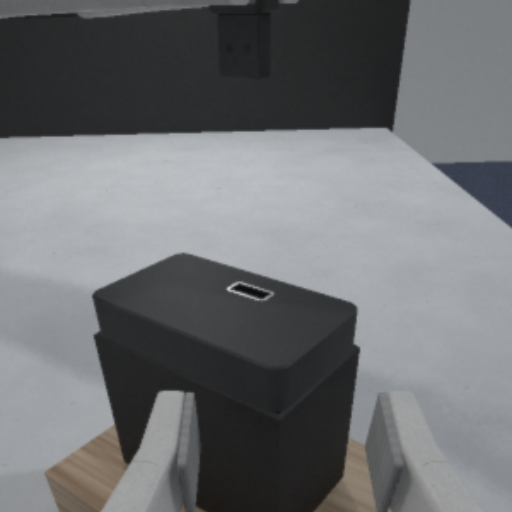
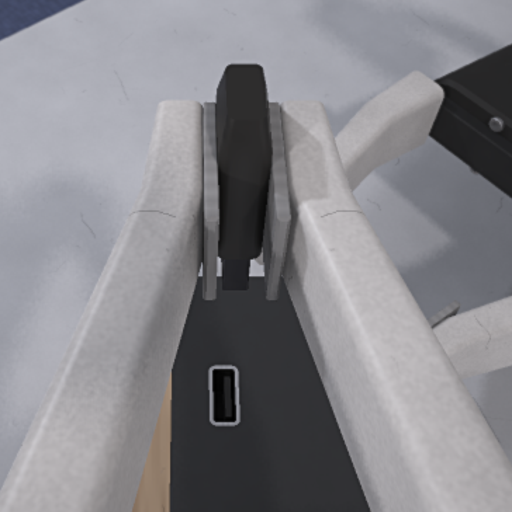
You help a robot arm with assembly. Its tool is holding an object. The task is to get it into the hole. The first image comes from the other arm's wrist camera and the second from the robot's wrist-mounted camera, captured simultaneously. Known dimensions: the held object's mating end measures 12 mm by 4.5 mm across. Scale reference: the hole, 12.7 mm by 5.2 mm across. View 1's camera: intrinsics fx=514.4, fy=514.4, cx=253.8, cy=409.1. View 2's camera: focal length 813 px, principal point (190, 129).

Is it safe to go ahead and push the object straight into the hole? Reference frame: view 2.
Yes. It's lined up and straight, so push it straight in.
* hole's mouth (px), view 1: (250, 291)
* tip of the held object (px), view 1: (245, 76)
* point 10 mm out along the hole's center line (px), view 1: (249, 259)
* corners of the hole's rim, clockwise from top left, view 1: (228, 289), (239, 283), (272, 293), (262, 300)
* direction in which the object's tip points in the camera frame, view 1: [0.02, 0.78, 0.62]
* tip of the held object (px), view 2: (233, 261)
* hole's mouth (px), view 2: (224, 394)
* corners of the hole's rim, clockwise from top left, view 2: (212, 368), (234, 368), (236, 422), (213, 422)
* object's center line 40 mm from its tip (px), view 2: (244, 105)
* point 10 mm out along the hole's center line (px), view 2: (225, 375)
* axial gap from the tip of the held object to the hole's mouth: 54.9 mm
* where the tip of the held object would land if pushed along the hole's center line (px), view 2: (224, 395)
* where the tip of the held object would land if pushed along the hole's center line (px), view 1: (249, 291)
